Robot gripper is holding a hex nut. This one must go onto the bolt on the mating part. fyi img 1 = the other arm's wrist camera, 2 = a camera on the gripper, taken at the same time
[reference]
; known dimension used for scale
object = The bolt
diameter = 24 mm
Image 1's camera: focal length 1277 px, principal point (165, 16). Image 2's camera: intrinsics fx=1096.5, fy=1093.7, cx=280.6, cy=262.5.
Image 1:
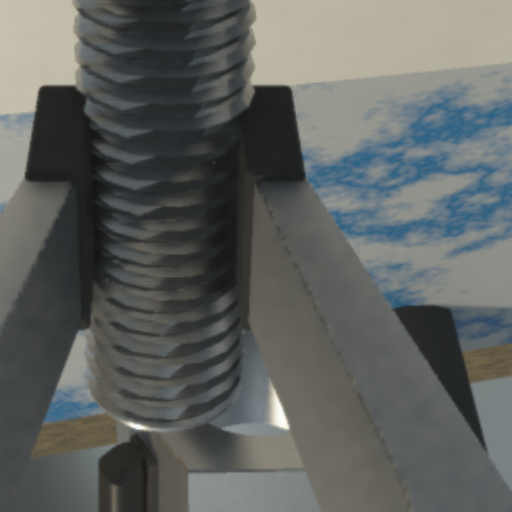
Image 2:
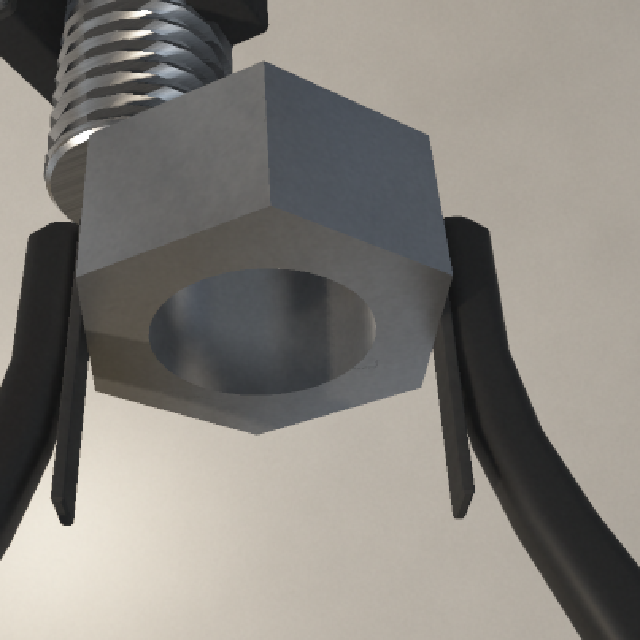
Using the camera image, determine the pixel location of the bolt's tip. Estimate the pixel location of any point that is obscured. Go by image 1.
(164, 379)
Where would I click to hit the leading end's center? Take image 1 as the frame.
(257, 378)
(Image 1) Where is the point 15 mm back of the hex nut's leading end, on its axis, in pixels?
(257, 452)
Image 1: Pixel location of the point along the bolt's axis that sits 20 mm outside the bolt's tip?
(164, 478)
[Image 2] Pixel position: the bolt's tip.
(138, 190)
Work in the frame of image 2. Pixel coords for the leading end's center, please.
(257, 197)
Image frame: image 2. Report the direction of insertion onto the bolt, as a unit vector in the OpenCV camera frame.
[-0.03, -0.81, 0.59]
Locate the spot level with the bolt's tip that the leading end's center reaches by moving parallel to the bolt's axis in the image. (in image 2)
(257, 174)
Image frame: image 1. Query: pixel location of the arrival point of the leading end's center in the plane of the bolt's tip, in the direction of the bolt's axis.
(258, 359)
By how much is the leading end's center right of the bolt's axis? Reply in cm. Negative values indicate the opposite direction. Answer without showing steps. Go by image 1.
1.4
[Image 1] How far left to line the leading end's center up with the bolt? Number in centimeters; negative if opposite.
1.4
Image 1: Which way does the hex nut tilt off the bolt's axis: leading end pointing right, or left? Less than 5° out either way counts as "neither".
neither
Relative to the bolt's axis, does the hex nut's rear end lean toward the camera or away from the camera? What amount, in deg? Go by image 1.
1° toward
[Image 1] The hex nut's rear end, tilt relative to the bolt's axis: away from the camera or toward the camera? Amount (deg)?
1° toward
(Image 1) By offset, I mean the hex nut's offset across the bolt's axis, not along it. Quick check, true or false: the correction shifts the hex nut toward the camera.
True
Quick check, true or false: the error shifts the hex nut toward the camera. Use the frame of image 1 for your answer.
False
